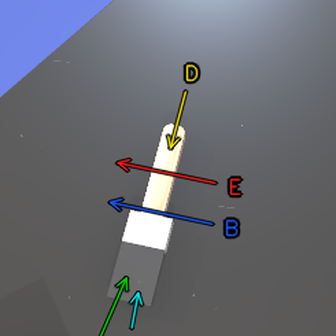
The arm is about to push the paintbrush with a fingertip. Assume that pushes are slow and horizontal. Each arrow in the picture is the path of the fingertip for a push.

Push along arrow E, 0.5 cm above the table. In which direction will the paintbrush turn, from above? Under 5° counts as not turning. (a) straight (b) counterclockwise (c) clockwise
b
